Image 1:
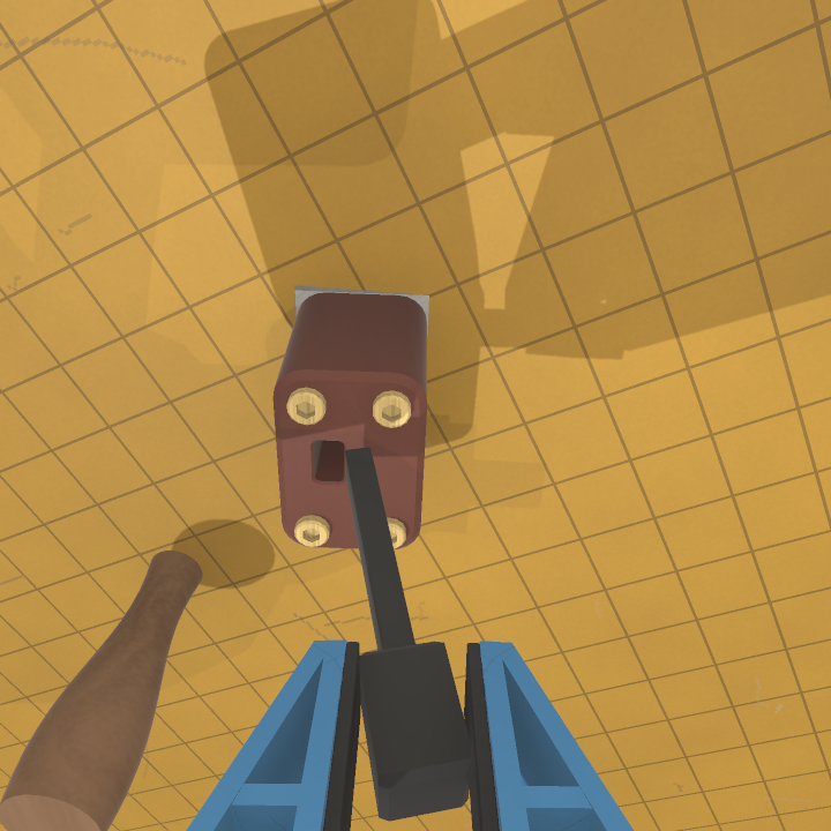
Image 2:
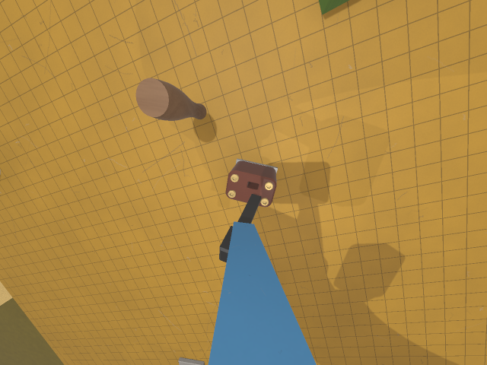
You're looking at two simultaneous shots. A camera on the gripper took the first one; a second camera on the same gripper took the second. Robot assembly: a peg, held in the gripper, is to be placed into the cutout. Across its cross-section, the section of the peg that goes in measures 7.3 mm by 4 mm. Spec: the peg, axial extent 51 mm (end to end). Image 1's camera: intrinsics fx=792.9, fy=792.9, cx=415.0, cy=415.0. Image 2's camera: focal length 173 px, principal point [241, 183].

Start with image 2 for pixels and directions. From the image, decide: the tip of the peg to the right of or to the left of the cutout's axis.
Right
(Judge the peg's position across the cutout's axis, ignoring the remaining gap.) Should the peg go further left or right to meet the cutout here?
left
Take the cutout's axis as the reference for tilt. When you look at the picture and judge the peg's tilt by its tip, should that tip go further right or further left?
The tip should go further left.
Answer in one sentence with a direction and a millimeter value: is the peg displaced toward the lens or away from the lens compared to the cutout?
It is displaced 5.2 mm away from the lens.
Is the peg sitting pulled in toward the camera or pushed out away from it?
Pushed out away from the camera, 5.2 mm.
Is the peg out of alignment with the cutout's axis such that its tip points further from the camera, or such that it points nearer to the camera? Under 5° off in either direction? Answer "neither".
Nearer
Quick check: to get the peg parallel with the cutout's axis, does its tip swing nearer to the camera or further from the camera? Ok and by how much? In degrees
Further, 12°
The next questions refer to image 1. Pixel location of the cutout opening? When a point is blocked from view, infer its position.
[329, 462]
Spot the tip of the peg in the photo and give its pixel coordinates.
[358, 465]
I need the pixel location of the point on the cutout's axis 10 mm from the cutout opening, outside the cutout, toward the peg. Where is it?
[322, 501]
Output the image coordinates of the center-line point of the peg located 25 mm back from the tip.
[385, 598]
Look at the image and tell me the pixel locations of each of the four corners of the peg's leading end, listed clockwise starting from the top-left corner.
[344, 450], [371, 446], [371, 480], [346, 483]
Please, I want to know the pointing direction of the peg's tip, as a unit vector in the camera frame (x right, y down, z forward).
[-0.20, -0.65, 0.74]
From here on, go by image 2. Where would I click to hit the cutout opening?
[252, 186]
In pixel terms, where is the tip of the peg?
[256, 197]
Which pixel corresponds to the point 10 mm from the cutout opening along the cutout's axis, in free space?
[251, 191]
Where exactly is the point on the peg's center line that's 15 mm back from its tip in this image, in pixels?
[250, 210]
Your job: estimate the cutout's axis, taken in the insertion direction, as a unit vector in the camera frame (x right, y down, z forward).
[0.17, -0.36, 0.92]
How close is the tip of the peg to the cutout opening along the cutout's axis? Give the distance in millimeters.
6.1 mm
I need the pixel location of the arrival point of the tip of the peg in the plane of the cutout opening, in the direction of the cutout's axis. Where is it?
[256, 193]
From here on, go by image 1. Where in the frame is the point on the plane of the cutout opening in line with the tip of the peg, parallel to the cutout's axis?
[361, 442]
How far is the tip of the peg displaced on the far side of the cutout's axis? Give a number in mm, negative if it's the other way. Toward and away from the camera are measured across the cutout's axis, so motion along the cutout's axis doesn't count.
-4.8
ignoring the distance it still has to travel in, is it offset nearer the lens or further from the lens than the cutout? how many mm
nearer the lens, 4.8 mm
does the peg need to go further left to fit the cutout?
yes
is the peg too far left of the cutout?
no
